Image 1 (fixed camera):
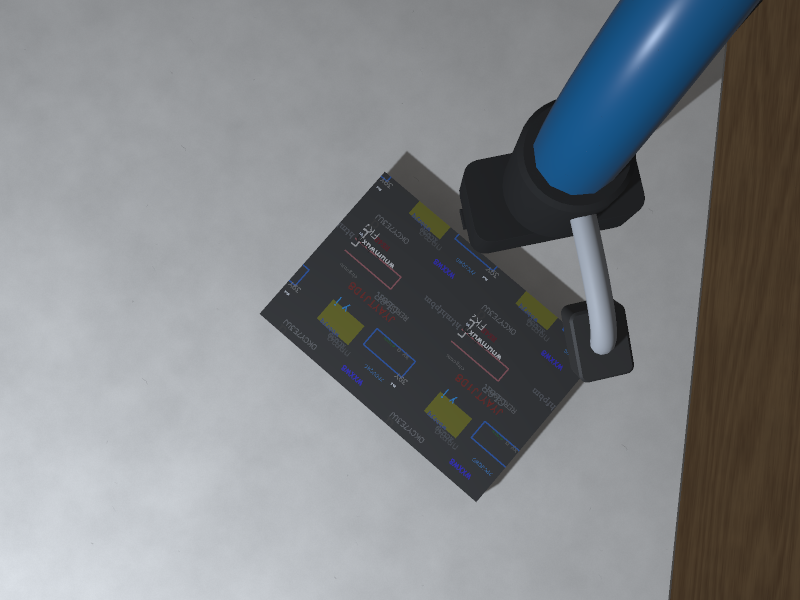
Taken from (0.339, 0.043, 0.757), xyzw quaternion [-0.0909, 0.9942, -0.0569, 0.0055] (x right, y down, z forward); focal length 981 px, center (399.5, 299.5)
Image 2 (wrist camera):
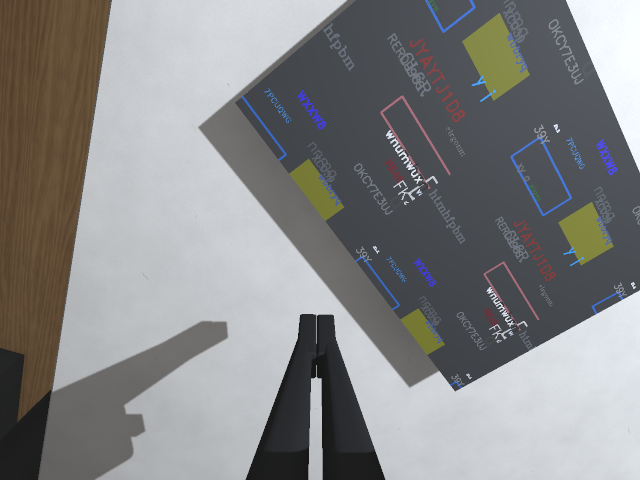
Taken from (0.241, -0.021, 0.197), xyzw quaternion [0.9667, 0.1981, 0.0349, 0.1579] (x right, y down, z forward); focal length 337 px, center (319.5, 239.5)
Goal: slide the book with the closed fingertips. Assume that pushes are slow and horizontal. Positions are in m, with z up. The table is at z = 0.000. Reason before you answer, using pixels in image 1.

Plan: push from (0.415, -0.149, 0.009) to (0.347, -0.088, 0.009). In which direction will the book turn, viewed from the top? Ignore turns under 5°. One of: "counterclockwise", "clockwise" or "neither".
Center of mass: (429, 334)
Path: (349, 151) to (421, 243)
Looking along the push, its line passes 0.039 m left of the center of mass.
Pushing on the left turns it clockwise.
Answer: clockwise
